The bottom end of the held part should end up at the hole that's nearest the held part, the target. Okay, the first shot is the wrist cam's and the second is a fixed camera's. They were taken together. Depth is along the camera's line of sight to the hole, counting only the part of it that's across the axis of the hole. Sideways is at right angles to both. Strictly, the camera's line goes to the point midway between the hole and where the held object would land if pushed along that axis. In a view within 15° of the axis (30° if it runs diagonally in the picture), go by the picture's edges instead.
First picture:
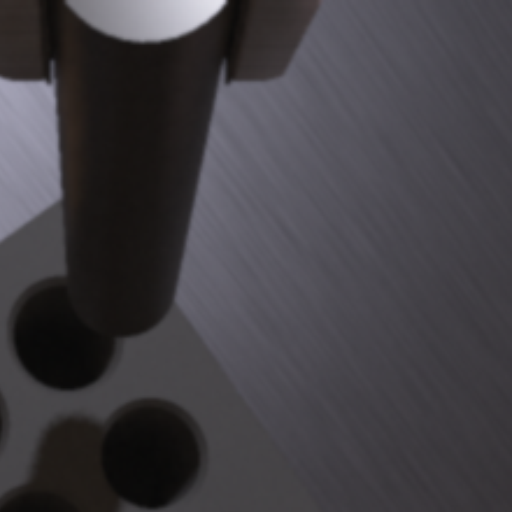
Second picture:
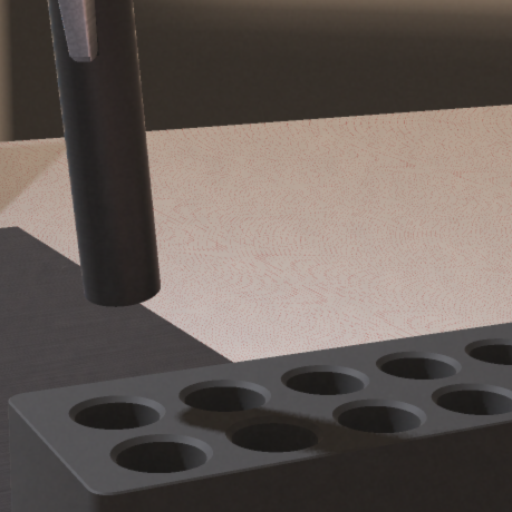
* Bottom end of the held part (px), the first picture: (121, 282)
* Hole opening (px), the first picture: (66, 336)
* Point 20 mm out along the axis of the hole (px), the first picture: (83, 302)
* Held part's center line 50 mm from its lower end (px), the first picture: (133, 123)
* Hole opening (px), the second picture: (117, 412)
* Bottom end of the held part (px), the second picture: (122, 289)
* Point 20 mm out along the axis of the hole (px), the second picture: (116, 338)
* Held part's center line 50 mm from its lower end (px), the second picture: (101, 103)
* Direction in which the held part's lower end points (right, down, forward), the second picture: [0.03, 0.90, 0.44]
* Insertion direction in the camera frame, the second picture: [-0.03, 0.96, 0.27]
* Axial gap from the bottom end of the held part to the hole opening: 31.6 mm
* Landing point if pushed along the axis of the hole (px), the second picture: (123, 405)
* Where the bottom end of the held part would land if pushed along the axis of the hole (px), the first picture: (88, 338)
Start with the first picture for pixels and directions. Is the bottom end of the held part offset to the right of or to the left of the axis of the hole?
Right
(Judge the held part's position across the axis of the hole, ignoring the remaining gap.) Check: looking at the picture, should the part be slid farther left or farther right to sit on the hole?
Farther left
